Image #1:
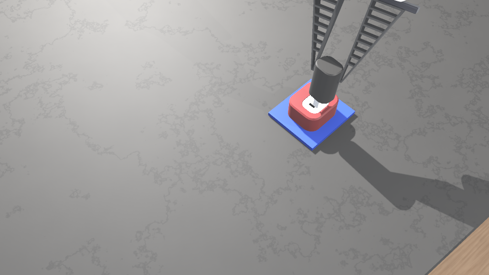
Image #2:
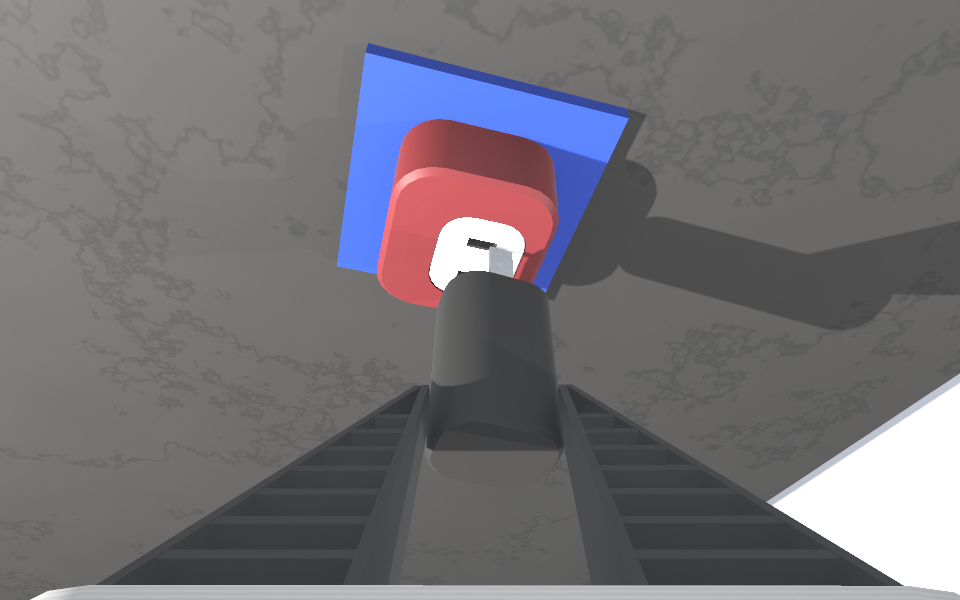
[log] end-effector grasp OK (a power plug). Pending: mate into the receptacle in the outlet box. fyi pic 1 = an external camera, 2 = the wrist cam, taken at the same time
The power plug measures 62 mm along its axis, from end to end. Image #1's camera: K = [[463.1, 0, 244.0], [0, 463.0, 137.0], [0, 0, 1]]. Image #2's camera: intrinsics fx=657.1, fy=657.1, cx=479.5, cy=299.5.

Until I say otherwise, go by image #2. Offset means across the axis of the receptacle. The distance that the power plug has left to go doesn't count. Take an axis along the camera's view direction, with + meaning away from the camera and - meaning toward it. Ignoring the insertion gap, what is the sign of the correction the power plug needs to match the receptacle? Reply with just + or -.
-
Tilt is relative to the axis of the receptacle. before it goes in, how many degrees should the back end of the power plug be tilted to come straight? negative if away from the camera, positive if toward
-4.1°
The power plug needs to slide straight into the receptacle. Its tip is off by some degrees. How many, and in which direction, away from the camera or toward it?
4.1 degrees, away from the camera.
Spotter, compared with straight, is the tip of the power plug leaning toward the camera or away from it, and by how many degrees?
Away from the camera, 4.1°
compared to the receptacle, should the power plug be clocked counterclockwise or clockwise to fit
counterclockwise
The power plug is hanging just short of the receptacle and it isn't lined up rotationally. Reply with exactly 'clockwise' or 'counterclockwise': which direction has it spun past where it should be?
clockwise
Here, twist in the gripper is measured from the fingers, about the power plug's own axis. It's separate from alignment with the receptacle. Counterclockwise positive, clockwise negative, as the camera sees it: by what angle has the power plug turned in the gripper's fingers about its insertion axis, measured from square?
-19.9°
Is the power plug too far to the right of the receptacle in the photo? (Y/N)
Y
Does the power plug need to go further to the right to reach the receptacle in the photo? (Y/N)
N
